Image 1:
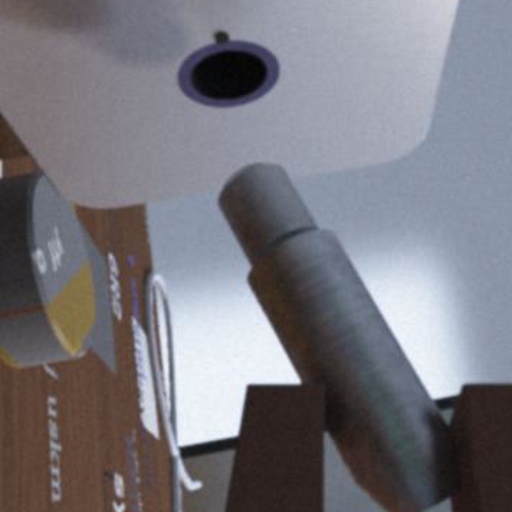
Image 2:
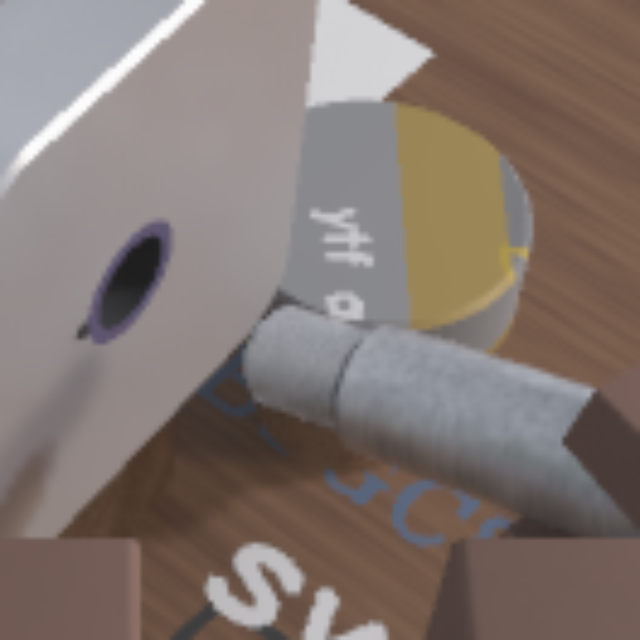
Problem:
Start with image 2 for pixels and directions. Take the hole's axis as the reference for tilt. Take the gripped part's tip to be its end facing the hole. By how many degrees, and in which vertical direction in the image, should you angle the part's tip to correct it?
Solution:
10° up

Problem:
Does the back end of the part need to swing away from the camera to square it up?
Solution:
Yes

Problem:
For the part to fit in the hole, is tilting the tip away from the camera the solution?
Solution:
No

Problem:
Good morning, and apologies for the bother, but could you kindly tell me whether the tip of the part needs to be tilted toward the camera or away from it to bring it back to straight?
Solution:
Toward

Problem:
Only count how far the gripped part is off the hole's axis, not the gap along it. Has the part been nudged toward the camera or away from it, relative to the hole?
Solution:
Away from it

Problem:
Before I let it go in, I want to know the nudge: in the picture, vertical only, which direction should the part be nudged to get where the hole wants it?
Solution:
Down

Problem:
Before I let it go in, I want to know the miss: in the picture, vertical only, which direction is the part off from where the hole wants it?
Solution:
Up

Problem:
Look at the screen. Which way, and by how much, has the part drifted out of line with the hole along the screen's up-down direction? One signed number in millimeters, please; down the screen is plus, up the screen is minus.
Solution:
-1.1 mm
